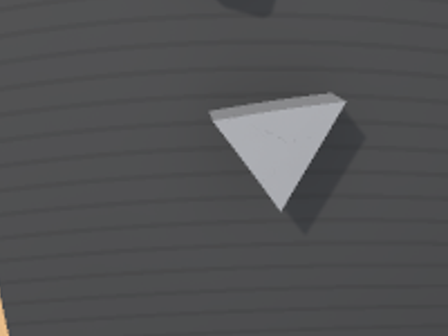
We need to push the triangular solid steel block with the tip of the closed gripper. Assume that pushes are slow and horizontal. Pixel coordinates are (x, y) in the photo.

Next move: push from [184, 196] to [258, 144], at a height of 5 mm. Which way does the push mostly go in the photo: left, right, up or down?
right

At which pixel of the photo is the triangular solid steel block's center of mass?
[275, 138]

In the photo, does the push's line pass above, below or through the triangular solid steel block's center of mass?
Through it

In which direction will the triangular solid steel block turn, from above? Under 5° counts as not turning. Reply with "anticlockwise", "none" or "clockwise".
none
